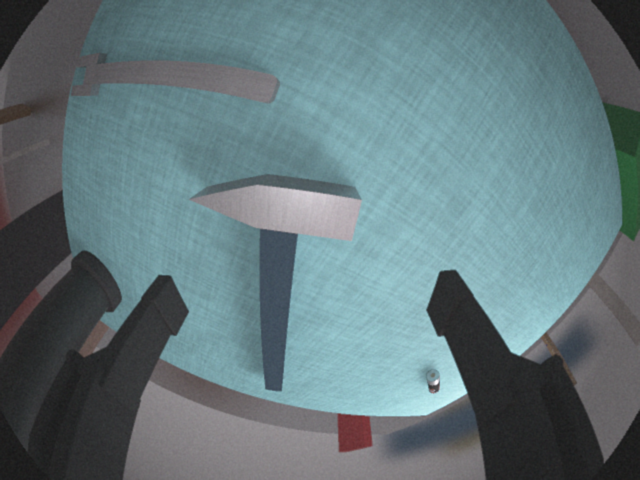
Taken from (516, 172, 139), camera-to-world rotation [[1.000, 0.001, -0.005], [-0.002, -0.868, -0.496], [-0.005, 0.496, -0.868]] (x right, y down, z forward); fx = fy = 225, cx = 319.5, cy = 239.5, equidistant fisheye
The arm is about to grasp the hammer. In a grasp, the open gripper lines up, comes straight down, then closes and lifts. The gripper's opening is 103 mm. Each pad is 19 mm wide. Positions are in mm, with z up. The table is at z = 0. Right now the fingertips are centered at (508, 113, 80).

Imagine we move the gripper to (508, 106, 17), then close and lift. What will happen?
It's held firmly, and lifts cleanly.

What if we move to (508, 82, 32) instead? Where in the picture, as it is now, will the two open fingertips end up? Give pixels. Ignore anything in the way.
(230, 279) and (388, 276)

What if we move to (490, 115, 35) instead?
(190, 237) and (368, 231)
